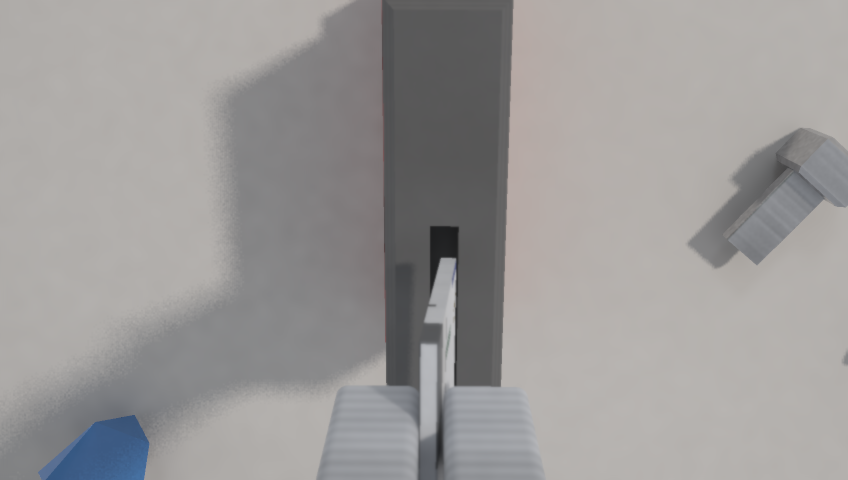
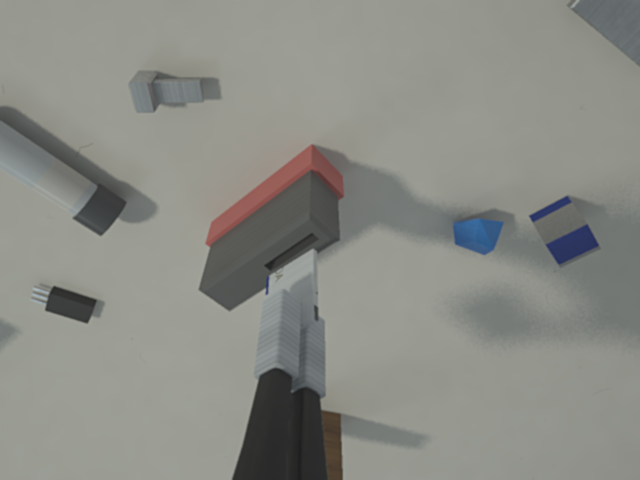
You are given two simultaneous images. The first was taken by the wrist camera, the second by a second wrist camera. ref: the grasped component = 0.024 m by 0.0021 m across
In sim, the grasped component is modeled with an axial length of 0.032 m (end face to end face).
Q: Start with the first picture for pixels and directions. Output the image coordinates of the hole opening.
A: [443, 308]
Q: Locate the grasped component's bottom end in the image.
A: [447, 338]
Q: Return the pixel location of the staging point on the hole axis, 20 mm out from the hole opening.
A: [444, 365]
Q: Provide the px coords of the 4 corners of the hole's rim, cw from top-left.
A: [430, 226], [458, 226], [456, 386], [429, 386]
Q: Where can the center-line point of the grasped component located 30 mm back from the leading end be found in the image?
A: [429, 438]
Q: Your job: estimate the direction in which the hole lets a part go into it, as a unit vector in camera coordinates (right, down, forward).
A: [0.01, -0.29, 0.96]
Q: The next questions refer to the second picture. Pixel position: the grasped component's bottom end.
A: [291, 264]
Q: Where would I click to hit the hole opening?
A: [290, 252]
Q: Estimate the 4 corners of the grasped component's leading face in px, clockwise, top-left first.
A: [266, 277], [313, 248], [316, 251], [270, 279]
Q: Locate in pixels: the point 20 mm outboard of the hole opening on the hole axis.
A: [288, 288]
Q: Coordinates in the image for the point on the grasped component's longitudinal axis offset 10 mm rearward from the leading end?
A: [290, 284]
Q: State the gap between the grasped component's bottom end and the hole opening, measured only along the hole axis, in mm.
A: 8.3 mm
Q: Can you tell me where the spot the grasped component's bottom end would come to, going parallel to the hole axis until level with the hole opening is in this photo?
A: [292, 250]
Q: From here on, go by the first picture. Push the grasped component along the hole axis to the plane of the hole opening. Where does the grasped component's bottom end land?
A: [446, 316]
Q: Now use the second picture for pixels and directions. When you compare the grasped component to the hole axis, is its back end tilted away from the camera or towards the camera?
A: Away
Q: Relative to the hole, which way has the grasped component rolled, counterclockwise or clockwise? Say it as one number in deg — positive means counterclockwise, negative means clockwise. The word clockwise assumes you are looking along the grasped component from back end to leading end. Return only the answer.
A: 0
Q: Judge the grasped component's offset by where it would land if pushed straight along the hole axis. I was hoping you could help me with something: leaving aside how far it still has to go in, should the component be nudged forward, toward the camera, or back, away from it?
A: back
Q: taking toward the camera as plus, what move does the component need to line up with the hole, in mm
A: -1.2 mm
